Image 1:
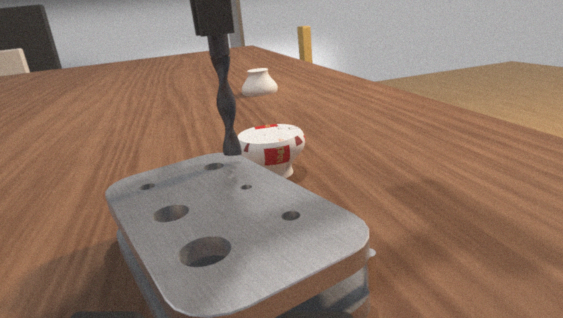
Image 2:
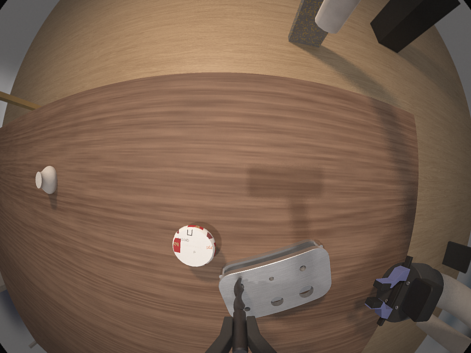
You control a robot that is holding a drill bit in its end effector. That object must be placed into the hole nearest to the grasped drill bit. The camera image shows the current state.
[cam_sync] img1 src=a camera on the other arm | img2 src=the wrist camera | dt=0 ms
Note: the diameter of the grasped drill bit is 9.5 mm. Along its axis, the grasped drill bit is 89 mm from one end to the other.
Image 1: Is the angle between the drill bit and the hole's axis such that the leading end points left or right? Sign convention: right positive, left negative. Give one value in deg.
-1
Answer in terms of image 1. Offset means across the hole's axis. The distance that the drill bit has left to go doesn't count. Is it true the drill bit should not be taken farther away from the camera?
Yes
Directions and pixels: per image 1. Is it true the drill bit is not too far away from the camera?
No
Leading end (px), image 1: (232, 154)
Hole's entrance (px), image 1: (213, 166)
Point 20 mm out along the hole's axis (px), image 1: (207, 128)
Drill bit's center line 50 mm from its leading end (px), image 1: (219, 54)
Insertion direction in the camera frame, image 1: [0.10, 0.93, 0.36]
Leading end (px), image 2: (238, 281)
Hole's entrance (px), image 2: (239, 287)
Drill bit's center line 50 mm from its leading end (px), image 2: (239, 313)
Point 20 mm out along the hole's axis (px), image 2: (239, 298)
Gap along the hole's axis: 4 mm
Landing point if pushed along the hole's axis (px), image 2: (238, 279)
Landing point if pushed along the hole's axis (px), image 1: (233, 162)
